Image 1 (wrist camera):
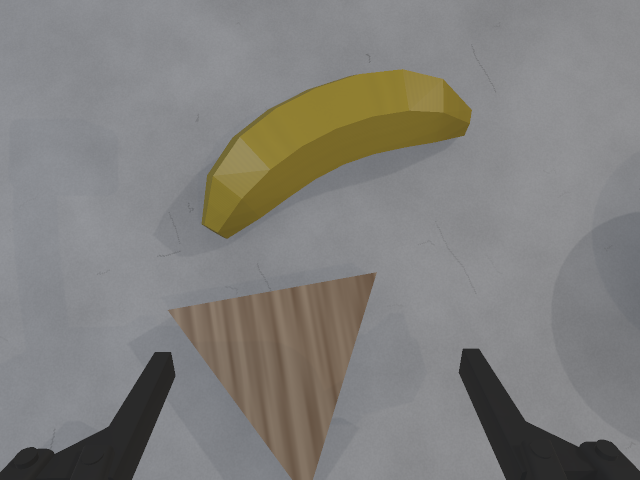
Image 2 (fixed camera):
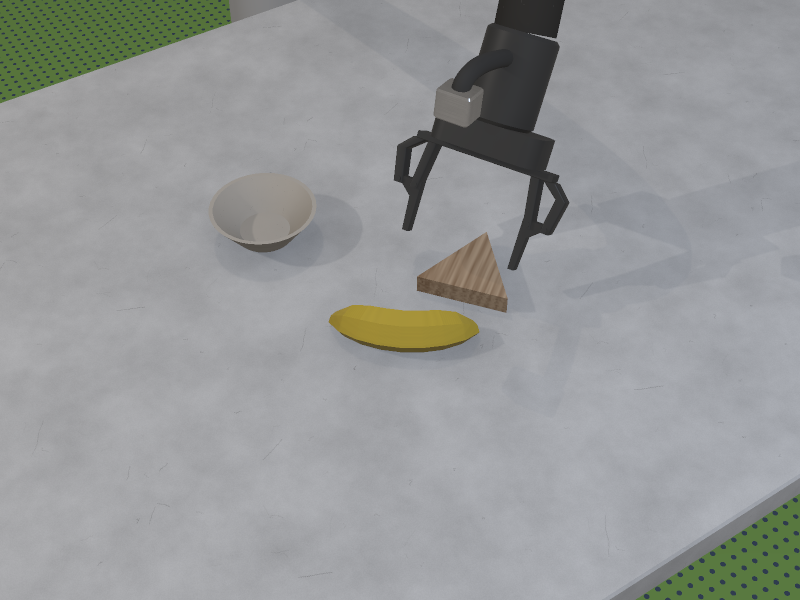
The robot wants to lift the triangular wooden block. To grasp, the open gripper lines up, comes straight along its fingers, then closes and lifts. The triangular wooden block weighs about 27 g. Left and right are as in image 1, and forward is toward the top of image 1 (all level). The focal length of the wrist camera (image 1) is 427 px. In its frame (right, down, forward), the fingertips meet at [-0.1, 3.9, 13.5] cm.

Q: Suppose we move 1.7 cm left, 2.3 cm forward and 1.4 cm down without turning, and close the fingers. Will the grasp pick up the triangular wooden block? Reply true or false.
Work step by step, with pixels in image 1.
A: Open fingertips: [143, 292] and [397, 290]
Their height above the table: 1.8 cm
Way in: clear.
The fingers overlap it by 0.1 cm from their tips.
They meet a corner or a slope.
That's too steep for friction to hold.
Answer: false
